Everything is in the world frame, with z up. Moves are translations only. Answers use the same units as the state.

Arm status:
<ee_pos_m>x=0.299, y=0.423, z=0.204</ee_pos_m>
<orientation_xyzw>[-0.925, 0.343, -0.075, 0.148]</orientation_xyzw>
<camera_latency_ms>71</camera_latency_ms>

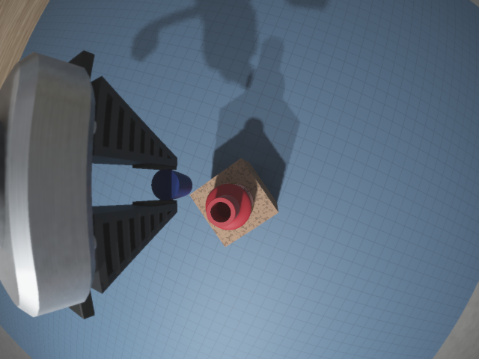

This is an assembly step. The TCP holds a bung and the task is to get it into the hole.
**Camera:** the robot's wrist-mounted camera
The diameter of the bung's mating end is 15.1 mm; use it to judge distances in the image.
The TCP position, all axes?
x=0.299, y=0.423, z=0.204
